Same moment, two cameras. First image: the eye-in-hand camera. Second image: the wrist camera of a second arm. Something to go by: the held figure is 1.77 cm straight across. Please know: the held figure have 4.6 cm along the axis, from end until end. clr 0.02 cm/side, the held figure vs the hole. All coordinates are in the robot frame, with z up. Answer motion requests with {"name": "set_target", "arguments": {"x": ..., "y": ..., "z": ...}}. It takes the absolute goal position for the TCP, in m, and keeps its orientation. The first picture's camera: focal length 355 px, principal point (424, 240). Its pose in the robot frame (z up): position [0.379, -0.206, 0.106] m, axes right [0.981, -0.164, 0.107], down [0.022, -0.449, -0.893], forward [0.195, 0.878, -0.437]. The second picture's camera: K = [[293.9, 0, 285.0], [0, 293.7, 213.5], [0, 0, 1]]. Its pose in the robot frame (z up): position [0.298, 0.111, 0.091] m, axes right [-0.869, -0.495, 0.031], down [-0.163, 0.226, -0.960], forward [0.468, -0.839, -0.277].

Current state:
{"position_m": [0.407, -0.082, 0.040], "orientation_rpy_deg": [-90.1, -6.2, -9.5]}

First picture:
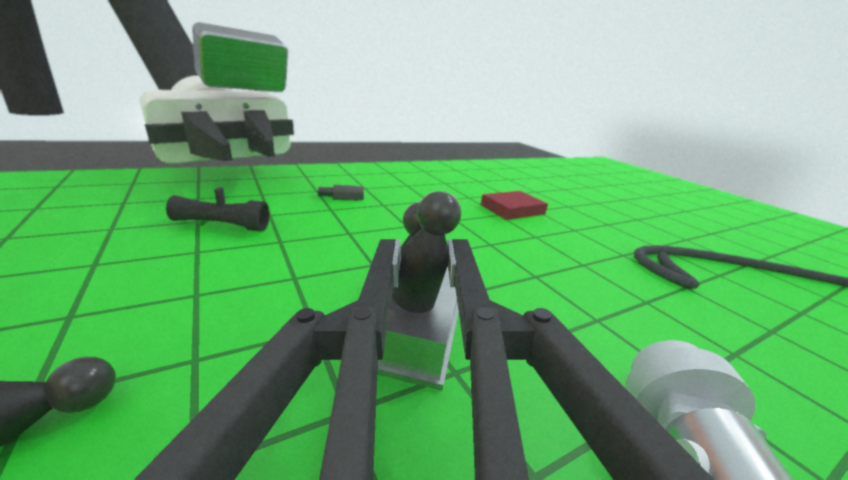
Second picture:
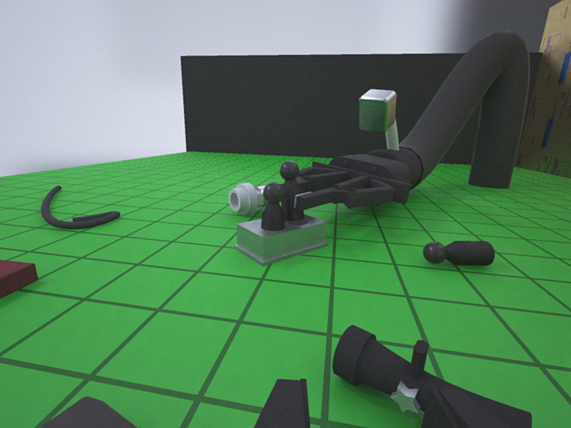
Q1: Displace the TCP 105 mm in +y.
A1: {"name": "set_target", "arguments": {"x": 0.407, "y": 0.023, "z": 0.040}}

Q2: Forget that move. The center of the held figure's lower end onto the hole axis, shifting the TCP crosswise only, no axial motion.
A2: {"name": "set_target", "arguments": {"x": 0.403, "y": -0.079, "z": 0.040}}
